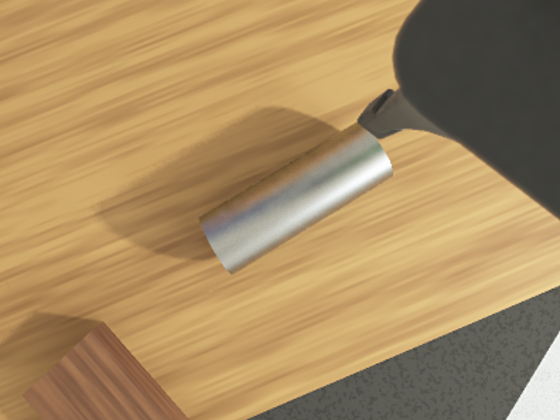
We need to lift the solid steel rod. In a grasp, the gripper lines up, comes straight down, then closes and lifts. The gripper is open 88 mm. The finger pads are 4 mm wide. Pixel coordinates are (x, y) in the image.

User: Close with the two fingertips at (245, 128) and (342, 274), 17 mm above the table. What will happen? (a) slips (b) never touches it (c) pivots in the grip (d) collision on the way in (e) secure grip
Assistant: e
